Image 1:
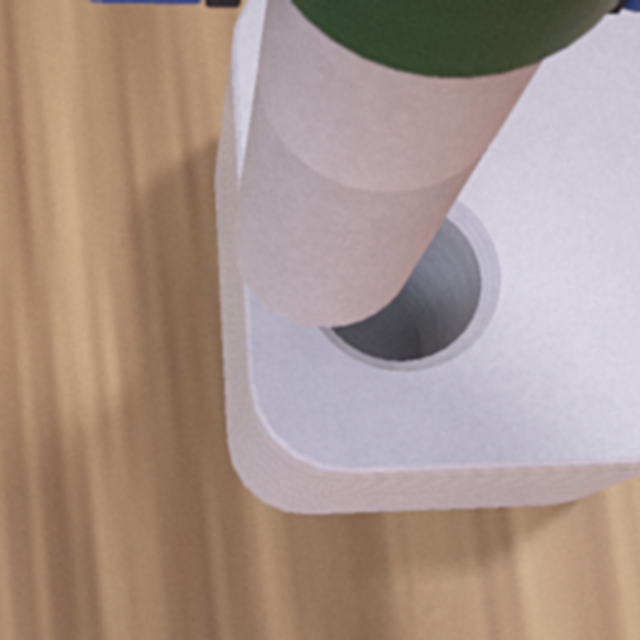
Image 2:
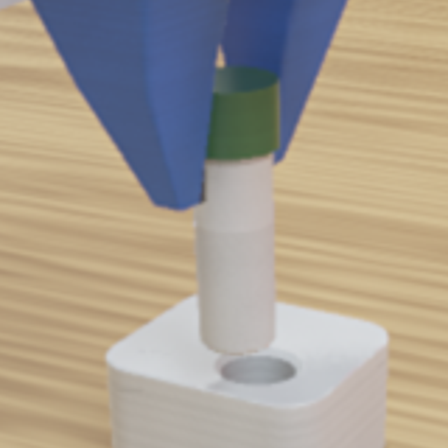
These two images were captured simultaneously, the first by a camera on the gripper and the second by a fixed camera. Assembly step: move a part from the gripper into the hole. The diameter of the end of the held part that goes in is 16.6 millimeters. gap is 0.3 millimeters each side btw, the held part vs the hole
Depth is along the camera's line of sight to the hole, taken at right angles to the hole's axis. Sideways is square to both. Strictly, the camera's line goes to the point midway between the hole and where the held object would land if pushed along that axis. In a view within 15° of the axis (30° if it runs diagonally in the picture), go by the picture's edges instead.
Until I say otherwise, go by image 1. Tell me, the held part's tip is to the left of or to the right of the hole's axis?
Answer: Left
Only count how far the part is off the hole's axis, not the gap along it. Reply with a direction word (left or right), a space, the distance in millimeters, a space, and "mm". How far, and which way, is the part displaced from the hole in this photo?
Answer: left 8.0 mm
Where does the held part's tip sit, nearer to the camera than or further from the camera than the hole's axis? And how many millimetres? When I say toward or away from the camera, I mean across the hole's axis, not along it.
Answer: Nearer, 5.4 mm
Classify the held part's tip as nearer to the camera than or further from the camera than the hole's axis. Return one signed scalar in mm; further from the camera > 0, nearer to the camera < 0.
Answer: -5.4
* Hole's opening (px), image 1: (400, 275)
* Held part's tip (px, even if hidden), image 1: (322, 243)
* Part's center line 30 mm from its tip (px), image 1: (393, 49)
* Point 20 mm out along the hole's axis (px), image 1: (459, 184)
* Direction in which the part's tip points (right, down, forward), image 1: [0.02, 0.13, 0.99]
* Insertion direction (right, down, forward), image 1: [0.01, 0.13, 0.99]
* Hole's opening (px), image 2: (258, 365)
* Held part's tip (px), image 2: (238, 340)
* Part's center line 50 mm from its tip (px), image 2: (229, 111)
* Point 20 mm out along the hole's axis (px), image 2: (257, 282)
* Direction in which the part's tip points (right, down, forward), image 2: [-0.01, 0.85, 0.52]
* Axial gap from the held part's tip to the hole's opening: 10.2 mm
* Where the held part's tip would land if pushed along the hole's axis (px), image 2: (239, 382)
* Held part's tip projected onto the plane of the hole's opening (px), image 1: (305, 283)
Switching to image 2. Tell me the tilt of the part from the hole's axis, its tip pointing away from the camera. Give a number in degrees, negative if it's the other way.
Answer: 1
